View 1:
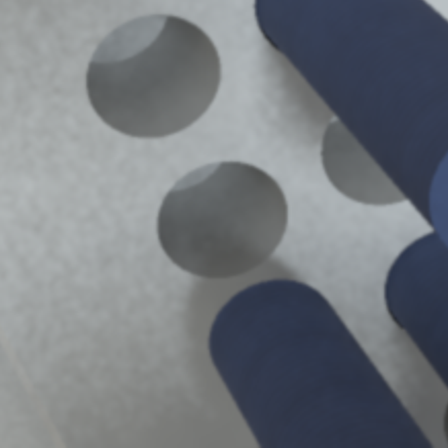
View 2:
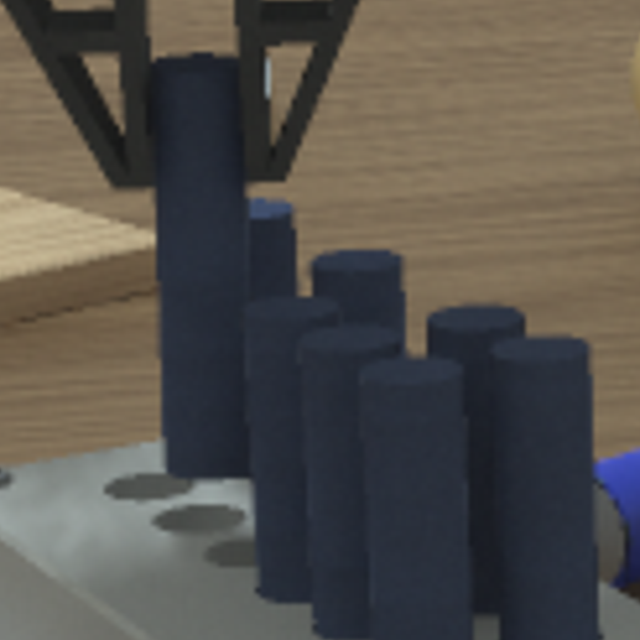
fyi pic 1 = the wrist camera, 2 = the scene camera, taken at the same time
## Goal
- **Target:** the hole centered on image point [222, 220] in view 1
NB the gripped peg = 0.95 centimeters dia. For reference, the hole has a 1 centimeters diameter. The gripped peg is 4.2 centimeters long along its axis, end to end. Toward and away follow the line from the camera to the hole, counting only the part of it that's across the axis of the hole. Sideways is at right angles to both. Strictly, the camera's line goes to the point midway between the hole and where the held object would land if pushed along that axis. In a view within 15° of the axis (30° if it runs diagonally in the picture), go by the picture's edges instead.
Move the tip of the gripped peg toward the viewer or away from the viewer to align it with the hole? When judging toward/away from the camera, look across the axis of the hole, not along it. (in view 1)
Toward
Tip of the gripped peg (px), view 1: (273, 336)
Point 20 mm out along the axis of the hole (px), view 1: (319, 378)
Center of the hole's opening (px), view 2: (199, 518)
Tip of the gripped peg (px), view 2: (209, 467)
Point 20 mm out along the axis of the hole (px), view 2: (188, 334)
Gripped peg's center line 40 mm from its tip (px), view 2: (198, 86)
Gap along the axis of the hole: 7 mm
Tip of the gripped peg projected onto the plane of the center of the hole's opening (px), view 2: (213, 534)
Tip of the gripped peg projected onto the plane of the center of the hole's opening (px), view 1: (240, 282)
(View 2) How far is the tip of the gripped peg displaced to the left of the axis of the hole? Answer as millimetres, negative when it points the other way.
-1
